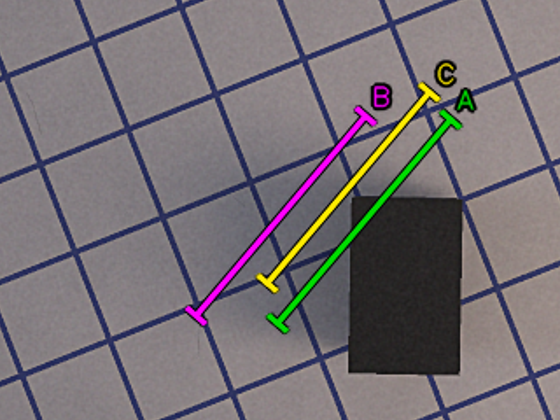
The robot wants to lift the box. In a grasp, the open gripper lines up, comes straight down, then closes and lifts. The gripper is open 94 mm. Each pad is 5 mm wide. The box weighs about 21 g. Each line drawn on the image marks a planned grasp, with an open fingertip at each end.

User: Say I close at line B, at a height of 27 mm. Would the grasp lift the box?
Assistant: No.
